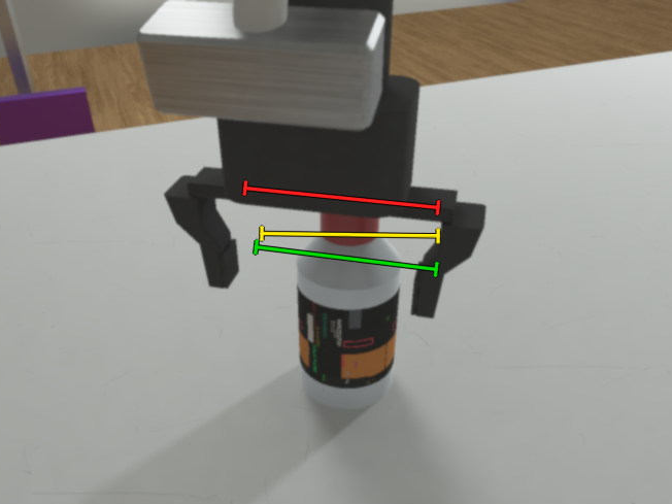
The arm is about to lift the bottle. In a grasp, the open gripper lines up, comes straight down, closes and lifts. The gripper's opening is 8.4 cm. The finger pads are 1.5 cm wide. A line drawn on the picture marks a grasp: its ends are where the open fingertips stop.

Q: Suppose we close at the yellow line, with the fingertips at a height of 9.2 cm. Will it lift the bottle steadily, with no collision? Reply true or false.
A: true
